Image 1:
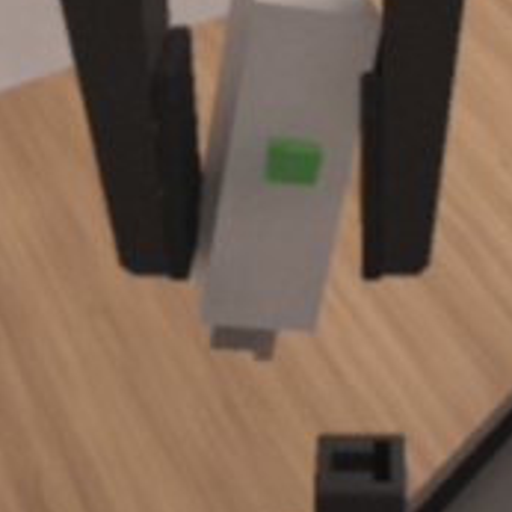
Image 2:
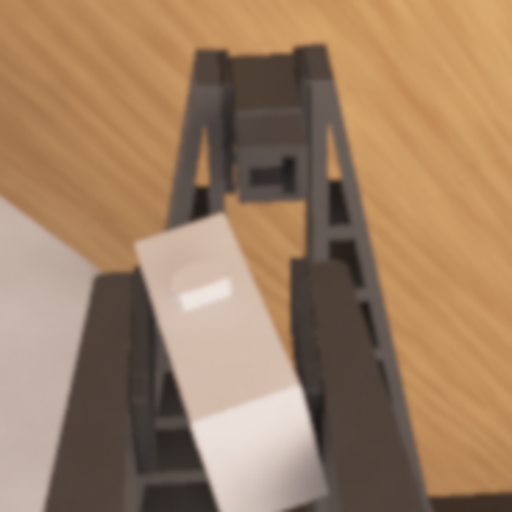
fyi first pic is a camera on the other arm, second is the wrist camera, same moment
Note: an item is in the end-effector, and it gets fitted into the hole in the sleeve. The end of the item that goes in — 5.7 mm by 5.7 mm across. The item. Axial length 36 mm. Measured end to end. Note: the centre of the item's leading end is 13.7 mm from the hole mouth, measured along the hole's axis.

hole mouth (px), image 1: (360, 460)
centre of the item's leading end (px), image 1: (238, 343)
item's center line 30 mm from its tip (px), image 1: (295, 46)
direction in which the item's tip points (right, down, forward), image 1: [-0.20, 0.91, 0.37]
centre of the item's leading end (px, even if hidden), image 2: (183, 247)
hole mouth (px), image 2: (273, 176)
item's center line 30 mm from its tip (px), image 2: (247, 418)
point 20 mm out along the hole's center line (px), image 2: (284, 282)
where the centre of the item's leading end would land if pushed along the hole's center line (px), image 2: (182, 177)
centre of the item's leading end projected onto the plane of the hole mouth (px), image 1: (245, 456)
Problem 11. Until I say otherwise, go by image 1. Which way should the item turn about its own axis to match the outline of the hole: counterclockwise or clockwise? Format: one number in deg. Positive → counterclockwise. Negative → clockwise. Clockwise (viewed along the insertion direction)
-10
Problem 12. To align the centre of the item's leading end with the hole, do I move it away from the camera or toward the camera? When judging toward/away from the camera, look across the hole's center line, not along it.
toward
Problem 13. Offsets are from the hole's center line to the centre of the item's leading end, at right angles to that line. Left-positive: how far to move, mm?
-11 mm
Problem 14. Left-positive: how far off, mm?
11 mm
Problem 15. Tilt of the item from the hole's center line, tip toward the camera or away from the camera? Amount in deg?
toward, 4°
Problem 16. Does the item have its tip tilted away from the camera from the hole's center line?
no
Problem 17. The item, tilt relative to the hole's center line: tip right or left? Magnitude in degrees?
left, 12°
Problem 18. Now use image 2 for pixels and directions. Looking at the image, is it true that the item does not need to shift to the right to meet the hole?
No
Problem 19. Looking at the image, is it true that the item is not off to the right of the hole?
Yes
